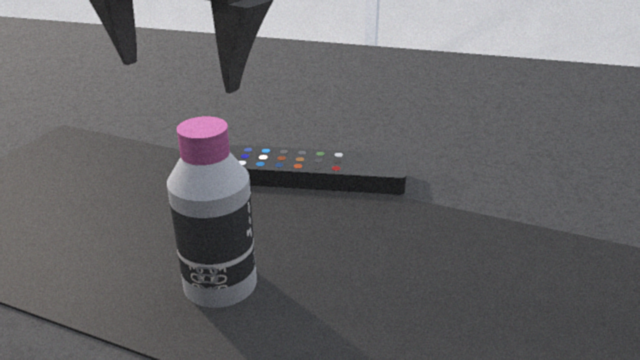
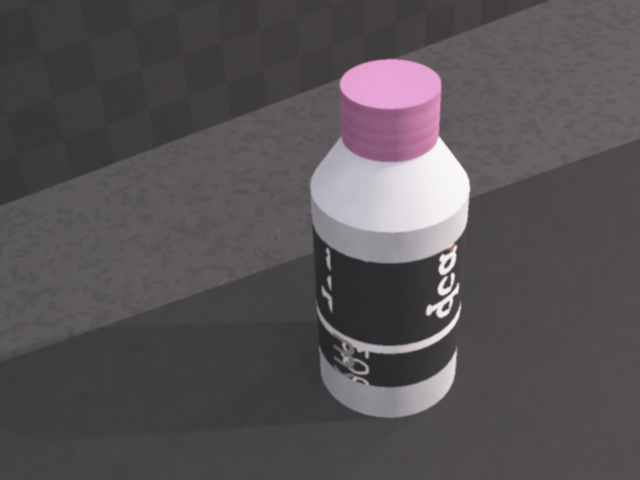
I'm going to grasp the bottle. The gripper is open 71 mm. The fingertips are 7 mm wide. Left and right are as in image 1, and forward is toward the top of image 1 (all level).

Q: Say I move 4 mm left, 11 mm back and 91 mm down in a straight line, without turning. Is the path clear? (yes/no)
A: no
